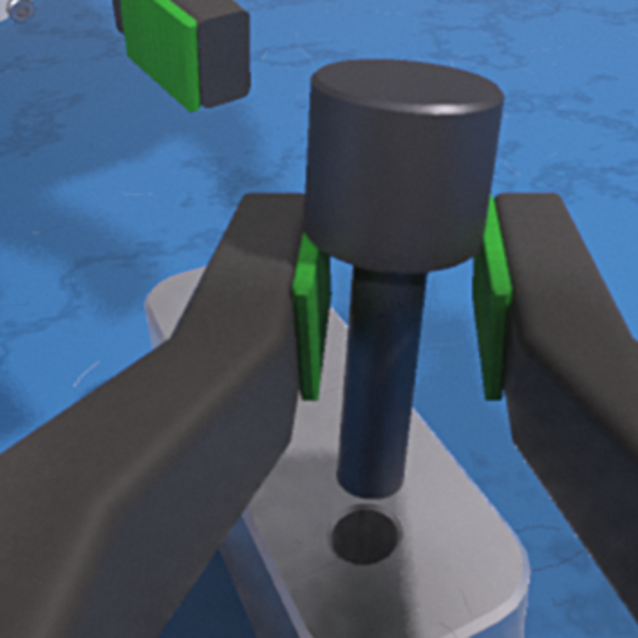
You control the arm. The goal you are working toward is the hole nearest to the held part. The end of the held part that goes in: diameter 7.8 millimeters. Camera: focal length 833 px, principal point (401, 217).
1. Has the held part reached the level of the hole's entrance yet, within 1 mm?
No
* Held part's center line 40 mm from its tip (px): (402, 144)
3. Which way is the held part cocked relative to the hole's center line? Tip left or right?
Left
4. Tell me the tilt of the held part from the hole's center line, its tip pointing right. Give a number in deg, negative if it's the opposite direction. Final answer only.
-5.6
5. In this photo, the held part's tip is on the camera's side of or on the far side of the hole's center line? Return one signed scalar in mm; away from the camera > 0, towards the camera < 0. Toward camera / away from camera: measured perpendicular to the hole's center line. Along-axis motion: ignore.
0.8
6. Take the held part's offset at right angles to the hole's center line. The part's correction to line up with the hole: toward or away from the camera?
Toward
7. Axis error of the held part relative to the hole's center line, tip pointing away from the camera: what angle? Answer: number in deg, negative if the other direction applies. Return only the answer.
-6.2
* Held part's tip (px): (370, 476)
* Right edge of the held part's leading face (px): (404, 477)
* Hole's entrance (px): (364, 533)
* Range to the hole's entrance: 10.6 cm
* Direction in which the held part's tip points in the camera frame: [-0.09, 0.92, 0.39]
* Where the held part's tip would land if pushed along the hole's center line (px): (371, 527)
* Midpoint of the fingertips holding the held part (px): (401, 245)
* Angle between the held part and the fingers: 96.5°
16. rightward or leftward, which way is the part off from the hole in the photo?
rightward
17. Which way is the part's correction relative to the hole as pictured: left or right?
Left
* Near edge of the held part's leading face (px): (371, 500)
